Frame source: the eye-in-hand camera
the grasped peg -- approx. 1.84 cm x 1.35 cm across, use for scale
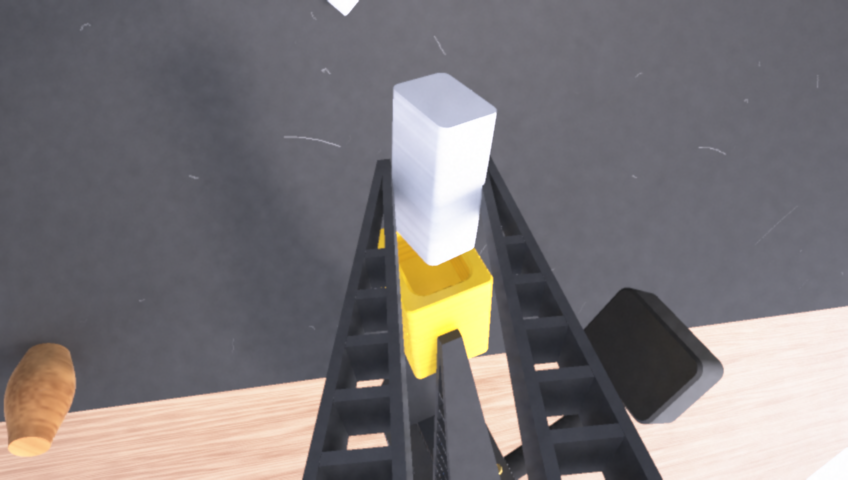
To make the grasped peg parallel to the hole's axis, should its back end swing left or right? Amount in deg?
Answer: left, 7°
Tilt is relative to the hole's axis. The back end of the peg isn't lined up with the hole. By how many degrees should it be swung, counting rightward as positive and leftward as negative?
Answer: -7°
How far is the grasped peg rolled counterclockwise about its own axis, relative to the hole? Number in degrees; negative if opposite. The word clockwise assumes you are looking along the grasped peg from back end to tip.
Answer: +11
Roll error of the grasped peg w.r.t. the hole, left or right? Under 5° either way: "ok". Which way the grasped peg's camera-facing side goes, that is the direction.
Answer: right
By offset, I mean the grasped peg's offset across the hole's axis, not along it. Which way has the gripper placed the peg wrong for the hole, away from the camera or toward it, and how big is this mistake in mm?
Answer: Toward the camera, 5 mm.
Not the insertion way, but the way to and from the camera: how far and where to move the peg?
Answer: 5 mm farther from the camera
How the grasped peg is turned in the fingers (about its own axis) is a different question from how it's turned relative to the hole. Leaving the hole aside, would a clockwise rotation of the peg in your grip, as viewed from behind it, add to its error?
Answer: No
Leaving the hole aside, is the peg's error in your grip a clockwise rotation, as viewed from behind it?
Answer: No
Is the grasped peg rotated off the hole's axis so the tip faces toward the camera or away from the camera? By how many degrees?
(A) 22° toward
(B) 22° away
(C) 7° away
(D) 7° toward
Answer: D
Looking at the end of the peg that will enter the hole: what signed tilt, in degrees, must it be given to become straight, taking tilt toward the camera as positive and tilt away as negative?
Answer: -7°
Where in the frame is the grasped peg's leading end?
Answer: (431, 233)
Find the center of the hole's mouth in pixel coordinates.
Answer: (429, 255)
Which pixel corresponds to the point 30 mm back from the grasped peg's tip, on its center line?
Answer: (441, 124)
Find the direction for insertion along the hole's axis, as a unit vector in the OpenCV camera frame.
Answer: [0.05, 0.62, 0.78]
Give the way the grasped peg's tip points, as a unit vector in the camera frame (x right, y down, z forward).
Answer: [-0.06, 0.72, 0.69]
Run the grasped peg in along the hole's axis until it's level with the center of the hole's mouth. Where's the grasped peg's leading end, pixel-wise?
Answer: (434, 269)
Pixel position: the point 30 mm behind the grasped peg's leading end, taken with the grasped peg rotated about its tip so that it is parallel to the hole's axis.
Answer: (425, 136)
